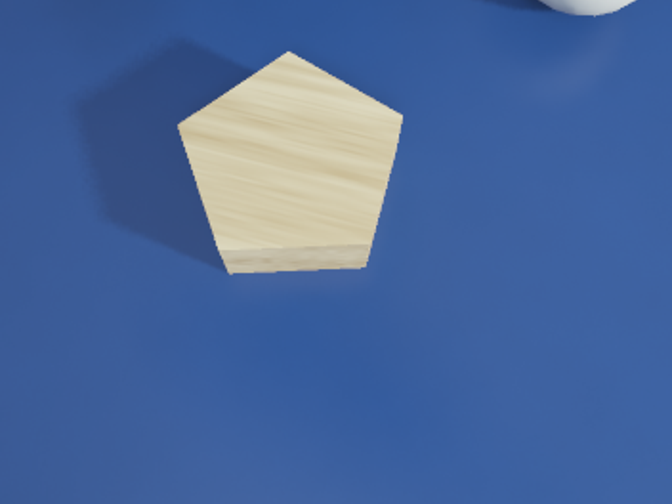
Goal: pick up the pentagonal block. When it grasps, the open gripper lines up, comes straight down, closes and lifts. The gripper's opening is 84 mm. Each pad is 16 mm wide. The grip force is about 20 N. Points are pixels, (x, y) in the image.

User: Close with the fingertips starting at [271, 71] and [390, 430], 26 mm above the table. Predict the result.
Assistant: The fingers miss it, and close on air.
